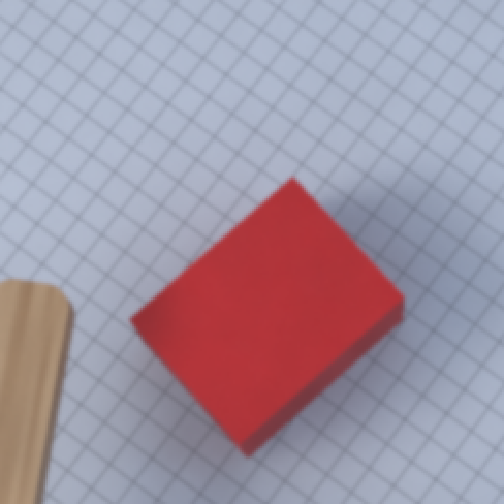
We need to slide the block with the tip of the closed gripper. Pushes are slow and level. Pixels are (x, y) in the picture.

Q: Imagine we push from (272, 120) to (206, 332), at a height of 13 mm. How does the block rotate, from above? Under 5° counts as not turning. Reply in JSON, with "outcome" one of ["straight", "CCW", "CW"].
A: {"outcome": "CCW"}
